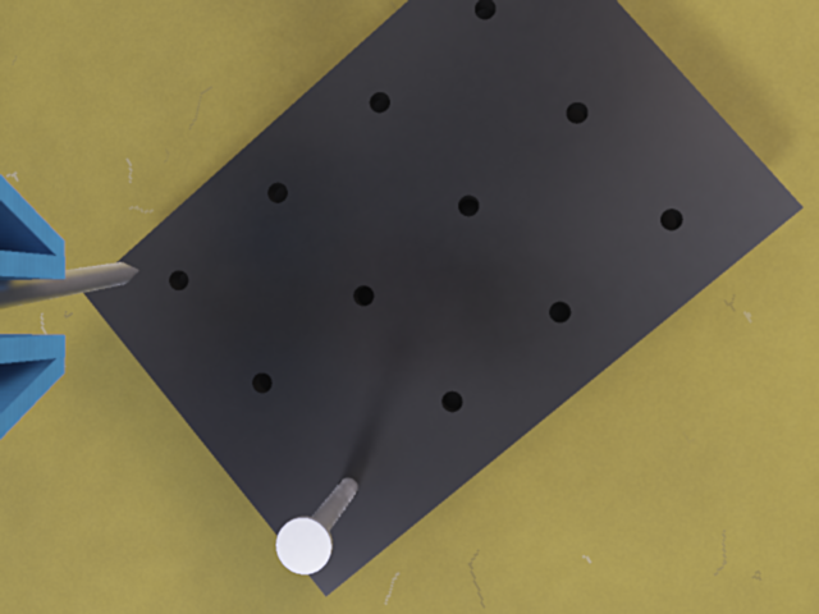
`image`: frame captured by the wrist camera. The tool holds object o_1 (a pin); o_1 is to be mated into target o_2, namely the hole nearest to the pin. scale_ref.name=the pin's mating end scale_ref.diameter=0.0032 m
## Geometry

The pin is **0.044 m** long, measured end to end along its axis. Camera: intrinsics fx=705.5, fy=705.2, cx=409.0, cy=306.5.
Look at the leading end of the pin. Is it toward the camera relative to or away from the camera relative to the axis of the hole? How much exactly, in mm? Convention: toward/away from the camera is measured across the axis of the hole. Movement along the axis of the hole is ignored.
toward, 0.1 mm
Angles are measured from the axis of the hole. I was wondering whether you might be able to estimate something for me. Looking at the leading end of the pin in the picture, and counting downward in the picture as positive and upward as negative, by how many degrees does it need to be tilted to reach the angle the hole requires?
+8°
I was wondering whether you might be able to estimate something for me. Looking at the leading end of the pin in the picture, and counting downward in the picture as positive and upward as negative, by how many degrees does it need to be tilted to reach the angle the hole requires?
+8°
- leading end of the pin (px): [137, 270]
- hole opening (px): [178, 280]
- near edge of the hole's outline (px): [188, 281]
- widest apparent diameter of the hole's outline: 20 px
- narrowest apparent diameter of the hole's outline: 19 px
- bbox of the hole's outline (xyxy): [169, 270, 188, 290]
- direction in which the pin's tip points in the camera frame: [0.11, -0.14, 0.98]
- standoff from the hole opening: 15.0 mm
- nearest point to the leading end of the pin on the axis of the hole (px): [135, 276]
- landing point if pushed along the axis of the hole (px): [180, 275]
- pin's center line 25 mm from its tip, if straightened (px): [30, 259]
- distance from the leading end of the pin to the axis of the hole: 0.9 mm
